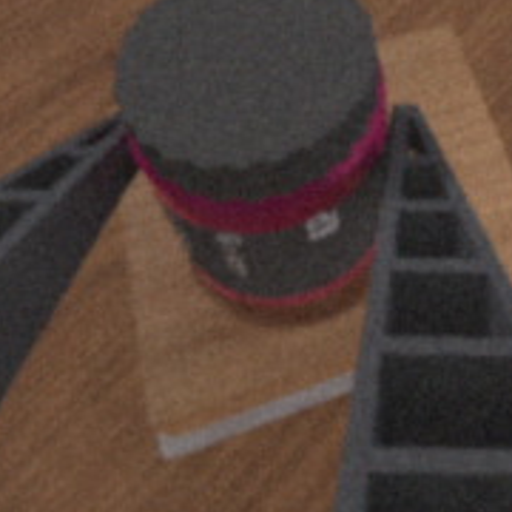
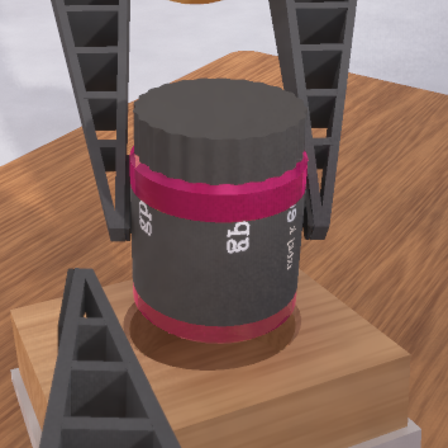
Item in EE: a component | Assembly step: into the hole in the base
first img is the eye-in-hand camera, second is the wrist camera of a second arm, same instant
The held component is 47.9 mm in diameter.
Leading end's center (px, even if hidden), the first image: x=290, y=205
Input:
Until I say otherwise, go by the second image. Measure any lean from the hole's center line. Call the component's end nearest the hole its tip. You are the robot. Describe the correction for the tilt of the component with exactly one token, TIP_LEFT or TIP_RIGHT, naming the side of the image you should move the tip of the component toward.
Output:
TIP_RIGHT
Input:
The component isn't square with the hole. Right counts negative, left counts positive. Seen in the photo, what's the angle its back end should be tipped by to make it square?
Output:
4°
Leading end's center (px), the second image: x=213, y=296
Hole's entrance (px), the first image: x=297, y=213
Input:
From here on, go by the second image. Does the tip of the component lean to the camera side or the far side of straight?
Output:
It leans to the far side, by 6°.
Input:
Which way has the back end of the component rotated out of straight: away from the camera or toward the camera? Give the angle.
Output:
Toward the camera, 6°
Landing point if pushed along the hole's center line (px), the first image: x=292, y=215
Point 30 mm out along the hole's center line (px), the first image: x=288, y=164
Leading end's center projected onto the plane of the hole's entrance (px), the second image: x=214, y=316
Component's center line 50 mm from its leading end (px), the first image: x=256, y=84
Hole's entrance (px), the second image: x=211, y=317
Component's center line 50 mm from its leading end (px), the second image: x=218, y=141
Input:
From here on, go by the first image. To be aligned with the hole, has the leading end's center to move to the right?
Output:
Yes
